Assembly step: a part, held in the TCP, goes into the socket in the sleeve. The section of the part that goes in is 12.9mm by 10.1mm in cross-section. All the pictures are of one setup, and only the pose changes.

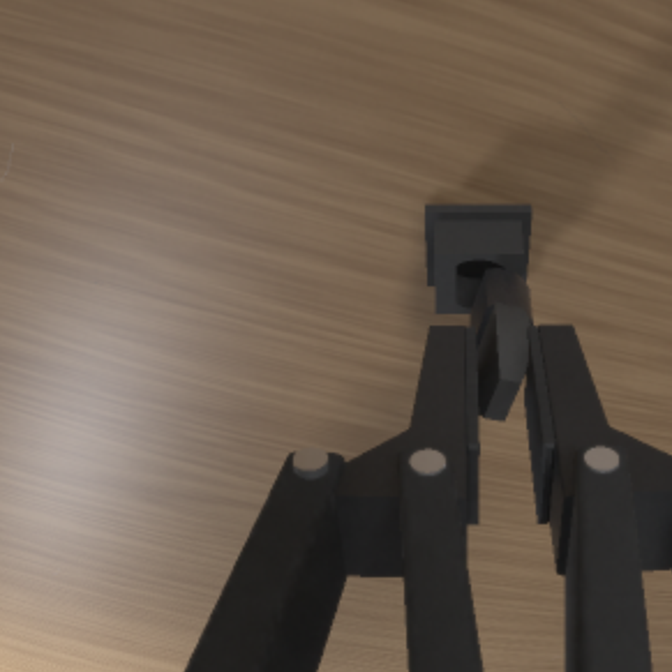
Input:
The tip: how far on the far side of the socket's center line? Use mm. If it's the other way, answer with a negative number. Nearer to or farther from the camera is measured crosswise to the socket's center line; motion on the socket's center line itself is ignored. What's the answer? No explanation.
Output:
0

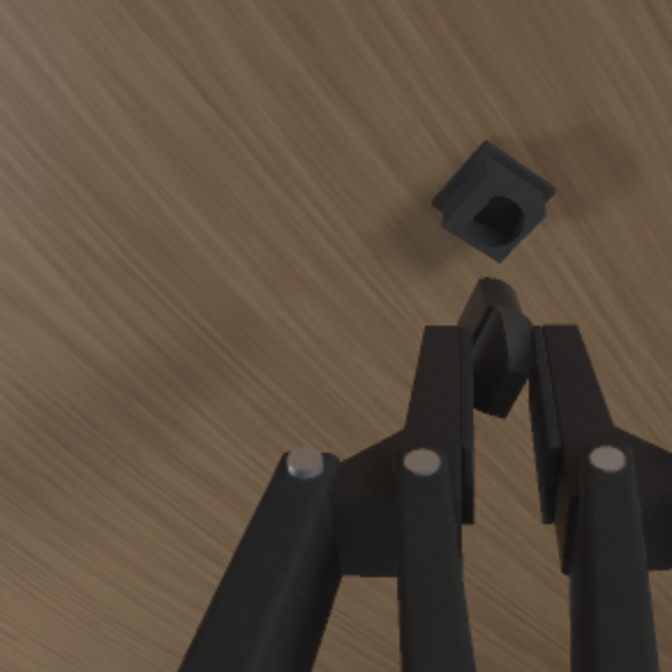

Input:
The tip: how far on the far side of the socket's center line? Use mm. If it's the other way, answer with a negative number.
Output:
-2

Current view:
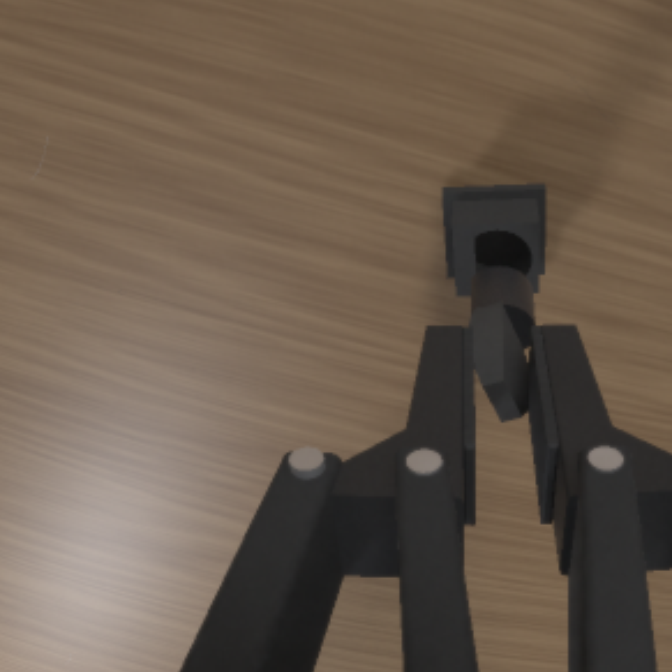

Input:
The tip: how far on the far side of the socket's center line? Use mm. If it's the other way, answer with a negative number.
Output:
2

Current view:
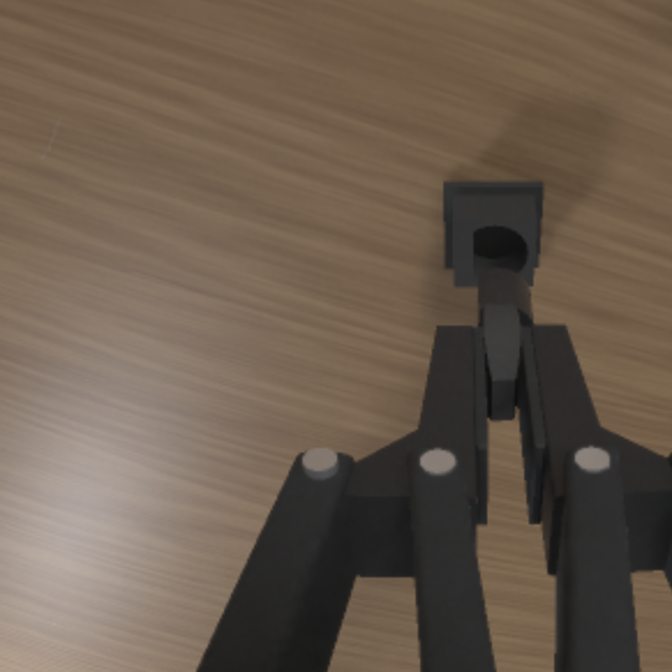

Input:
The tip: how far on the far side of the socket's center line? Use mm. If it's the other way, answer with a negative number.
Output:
0

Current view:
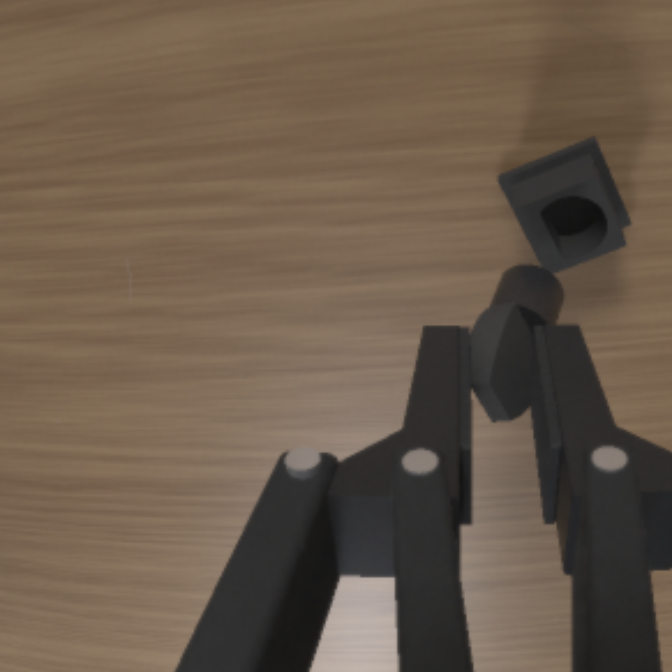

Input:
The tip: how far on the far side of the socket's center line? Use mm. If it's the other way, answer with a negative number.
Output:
8
